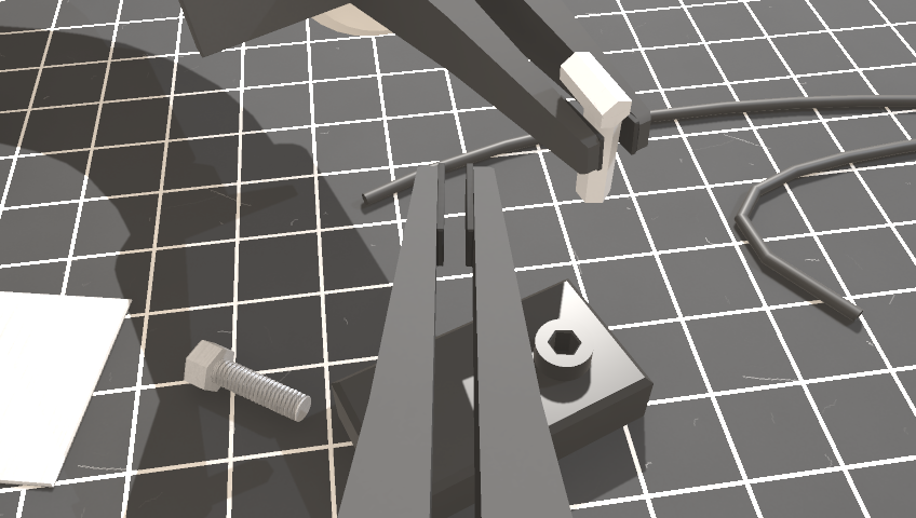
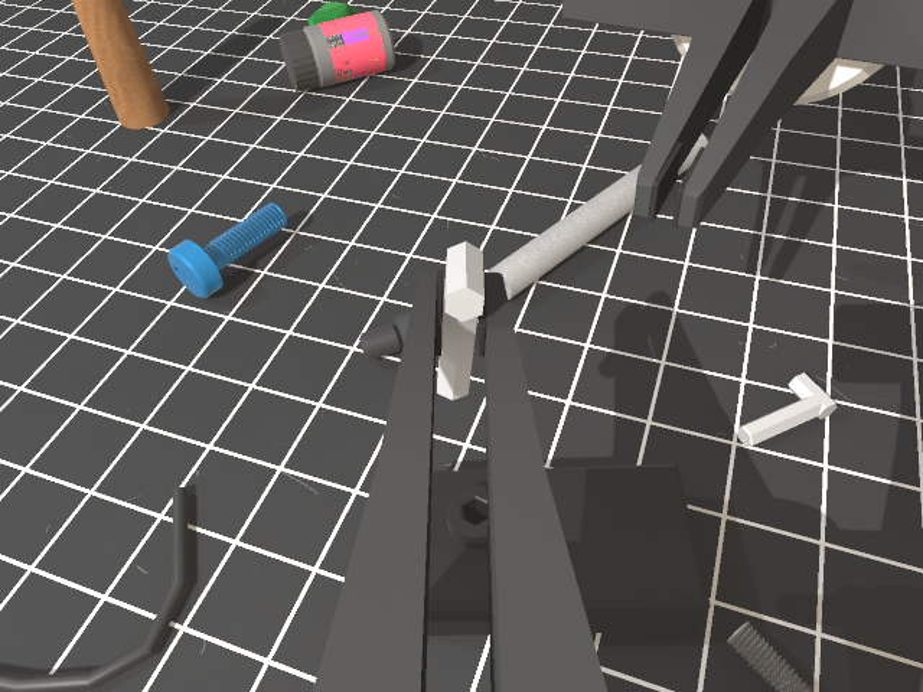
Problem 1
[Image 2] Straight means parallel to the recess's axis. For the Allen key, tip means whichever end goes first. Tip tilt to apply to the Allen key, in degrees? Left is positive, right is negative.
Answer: -8°
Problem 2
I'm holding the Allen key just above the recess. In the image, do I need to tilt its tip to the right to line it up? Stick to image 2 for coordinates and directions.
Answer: Yes
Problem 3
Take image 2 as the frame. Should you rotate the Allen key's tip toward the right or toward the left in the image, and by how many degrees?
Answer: Toward the right, 8°
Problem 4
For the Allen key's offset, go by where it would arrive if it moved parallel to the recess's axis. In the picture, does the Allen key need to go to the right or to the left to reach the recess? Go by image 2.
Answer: It needs to go to the right.
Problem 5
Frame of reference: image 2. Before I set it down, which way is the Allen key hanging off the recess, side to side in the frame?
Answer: Left
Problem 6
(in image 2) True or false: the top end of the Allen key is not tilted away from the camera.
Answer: False
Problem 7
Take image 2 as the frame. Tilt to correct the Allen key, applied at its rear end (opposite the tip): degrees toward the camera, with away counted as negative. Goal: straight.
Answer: 7°
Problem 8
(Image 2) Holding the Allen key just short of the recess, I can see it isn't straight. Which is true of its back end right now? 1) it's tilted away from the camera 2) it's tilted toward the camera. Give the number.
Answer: 1
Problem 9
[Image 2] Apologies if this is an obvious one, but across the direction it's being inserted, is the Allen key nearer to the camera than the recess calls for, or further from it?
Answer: nearer
